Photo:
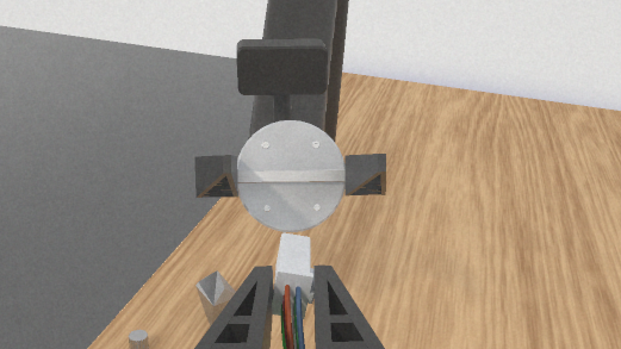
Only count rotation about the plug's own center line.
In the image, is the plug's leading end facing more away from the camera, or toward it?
away
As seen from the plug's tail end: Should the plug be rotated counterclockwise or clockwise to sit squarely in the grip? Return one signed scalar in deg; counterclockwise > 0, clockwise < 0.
11
